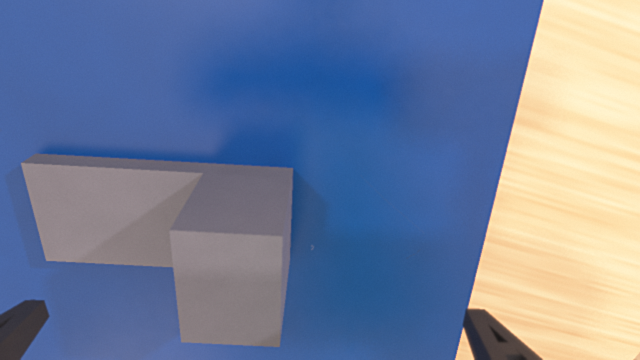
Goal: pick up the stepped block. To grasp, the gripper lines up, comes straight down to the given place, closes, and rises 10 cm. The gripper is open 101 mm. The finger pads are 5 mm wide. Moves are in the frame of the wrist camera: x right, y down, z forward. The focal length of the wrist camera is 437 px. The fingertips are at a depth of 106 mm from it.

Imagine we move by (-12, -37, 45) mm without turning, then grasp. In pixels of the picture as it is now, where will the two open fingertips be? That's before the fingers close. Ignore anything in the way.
(95, 163) and (387, 169)

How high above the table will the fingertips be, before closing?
26 mm

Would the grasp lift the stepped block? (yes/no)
no
